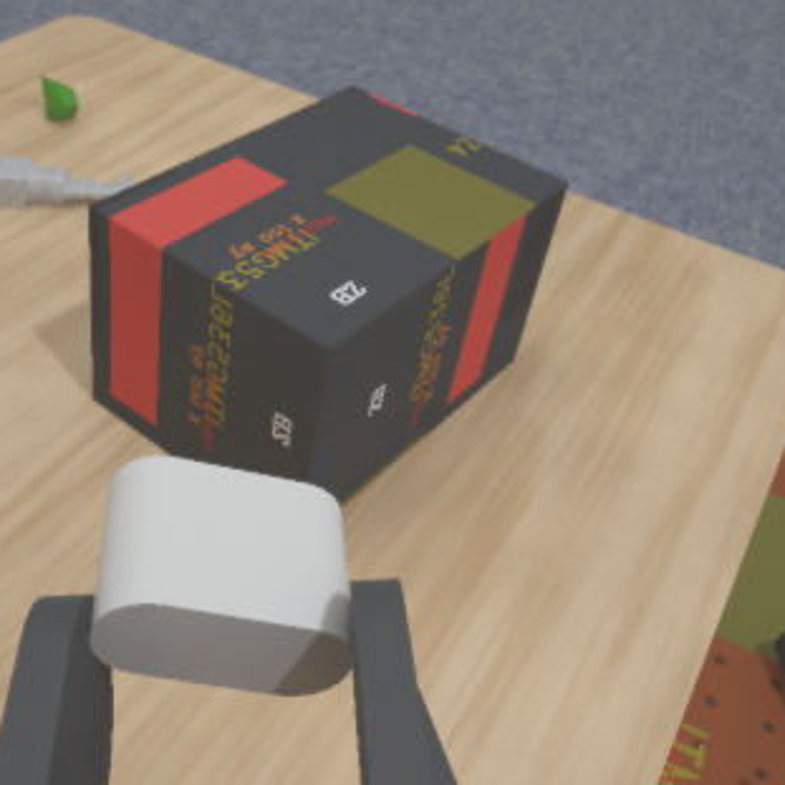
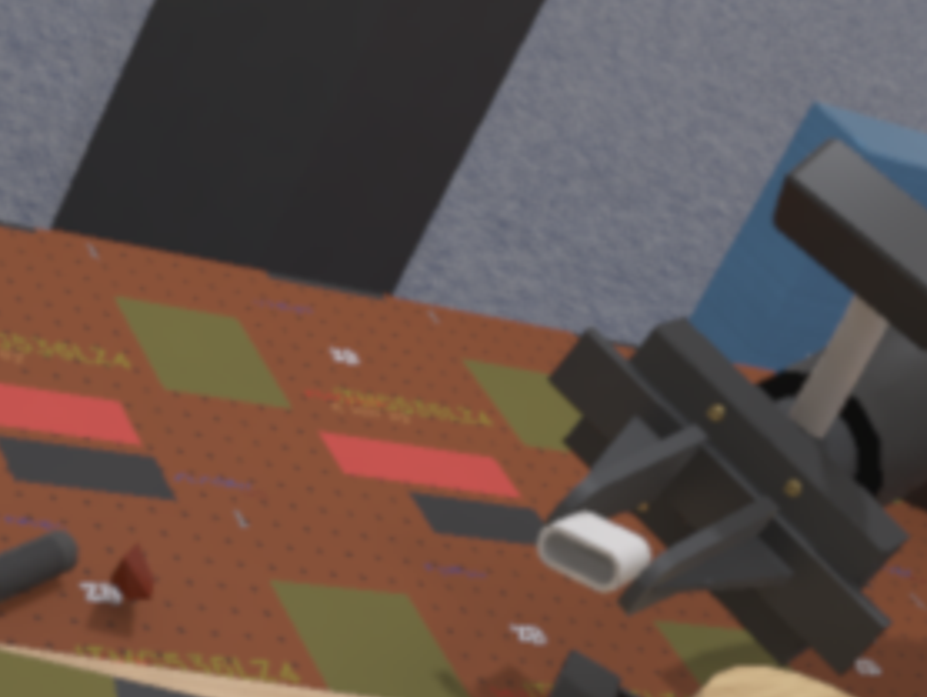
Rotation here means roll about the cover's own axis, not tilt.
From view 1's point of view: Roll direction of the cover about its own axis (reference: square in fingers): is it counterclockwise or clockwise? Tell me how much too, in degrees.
clockwise, 21°
